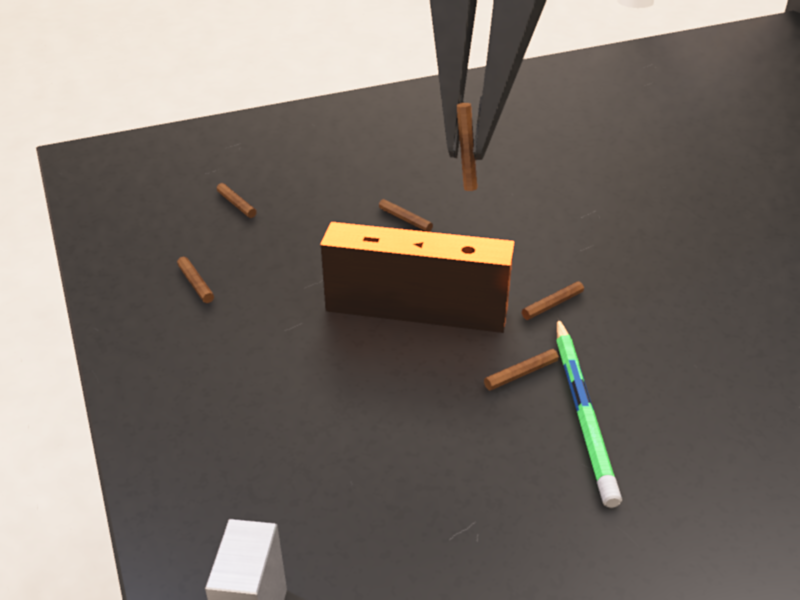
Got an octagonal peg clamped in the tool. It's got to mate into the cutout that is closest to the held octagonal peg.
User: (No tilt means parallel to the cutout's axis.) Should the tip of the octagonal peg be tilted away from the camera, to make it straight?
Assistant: Yes
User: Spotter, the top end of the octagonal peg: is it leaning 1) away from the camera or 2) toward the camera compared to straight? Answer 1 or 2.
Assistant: 1
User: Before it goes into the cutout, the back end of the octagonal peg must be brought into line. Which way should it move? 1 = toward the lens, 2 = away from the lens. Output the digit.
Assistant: 1
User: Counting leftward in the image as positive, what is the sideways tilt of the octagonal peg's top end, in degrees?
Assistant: 7.3°
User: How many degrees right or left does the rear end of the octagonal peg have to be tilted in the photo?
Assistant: 7.3° right.
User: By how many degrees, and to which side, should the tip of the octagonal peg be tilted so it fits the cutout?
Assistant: 7.3° to the left
